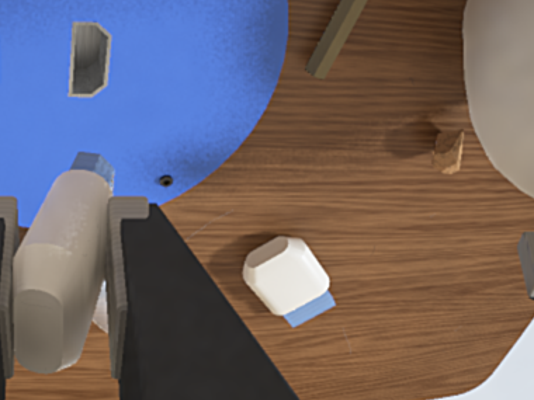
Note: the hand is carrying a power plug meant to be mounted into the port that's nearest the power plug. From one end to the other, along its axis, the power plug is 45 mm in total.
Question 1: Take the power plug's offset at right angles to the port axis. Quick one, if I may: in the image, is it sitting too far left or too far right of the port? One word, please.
left
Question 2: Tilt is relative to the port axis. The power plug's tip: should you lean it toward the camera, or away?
toward
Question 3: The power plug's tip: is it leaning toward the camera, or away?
away
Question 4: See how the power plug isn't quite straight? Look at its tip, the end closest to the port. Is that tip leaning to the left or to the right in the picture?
Right
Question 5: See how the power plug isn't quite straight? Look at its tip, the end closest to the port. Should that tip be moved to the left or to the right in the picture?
Left
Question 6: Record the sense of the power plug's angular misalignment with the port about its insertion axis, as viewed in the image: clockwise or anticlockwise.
anticlockwise
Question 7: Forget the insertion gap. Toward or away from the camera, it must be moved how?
Toward the camera
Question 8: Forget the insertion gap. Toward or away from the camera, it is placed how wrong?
Too far away from the camera
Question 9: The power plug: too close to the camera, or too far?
Too far
